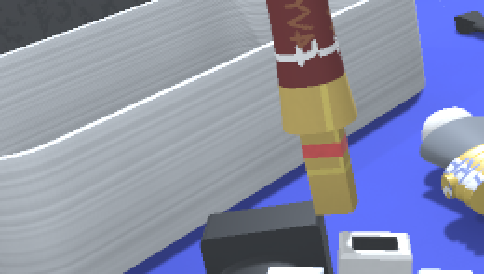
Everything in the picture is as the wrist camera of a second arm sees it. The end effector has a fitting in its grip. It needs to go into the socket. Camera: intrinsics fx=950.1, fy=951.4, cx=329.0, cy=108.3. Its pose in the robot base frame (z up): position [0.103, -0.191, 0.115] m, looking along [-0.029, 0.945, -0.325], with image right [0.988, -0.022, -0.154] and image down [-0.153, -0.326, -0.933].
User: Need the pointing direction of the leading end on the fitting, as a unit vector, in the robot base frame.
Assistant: [0.02, -0.02, -1.00]
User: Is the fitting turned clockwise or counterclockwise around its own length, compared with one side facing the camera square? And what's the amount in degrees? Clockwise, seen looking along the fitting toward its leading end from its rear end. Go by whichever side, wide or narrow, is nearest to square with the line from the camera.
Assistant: 19° clockwise
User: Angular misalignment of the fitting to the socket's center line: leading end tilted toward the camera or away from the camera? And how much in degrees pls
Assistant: 1° toward
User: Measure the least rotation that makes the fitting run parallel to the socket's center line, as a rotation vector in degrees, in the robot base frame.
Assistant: [1, 12, 0]
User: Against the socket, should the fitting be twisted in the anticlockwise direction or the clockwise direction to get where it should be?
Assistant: anticlockwise
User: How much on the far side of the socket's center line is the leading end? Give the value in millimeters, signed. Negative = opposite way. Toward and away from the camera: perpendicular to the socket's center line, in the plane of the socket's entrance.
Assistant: 6.1
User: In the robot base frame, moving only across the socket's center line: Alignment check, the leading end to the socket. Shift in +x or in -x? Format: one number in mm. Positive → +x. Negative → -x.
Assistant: 3.9
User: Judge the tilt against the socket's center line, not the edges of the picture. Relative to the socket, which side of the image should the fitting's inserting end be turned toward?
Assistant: Left
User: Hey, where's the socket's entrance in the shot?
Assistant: (375, 242)
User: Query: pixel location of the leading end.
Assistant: (337, 209)
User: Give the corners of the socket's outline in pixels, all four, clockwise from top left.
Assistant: (353, 236), (395, 237), (397, 249), (353, 248)
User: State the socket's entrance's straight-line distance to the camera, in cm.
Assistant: 10.4 cm
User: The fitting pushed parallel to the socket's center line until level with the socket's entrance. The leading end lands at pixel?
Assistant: (337, 216)
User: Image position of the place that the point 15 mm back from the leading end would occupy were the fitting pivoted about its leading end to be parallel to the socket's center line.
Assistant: (341, 84)
